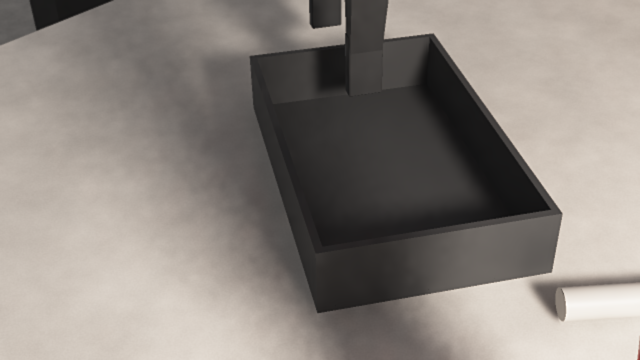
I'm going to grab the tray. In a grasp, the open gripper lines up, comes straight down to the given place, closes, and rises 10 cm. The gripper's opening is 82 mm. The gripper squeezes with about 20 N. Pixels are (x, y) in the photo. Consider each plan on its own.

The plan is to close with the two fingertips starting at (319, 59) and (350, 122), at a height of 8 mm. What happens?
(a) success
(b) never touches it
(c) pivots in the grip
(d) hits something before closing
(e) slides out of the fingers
a

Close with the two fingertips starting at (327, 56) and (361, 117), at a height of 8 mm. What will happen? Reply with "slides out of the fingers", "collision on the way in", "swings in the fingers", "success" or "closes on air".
success

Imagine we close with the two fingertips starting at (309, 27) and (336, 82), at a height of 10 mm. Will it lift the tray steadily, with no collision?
No

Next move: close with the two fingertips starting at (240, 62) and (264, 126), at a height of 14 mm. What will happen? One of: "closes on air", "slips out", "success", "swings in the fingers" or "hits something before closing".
hits something before closing

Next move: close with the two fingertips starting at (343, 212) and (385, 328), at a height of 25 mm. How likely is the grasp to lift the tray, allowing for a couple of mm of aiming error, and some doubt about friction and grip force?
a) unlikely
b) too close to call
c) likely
c

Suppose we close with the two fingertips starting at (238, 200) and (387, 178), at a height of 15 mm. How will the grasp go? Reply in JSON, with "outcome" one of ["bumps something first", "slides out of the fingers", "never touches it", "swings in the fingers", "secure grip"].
{"outcome": "secure grip"}
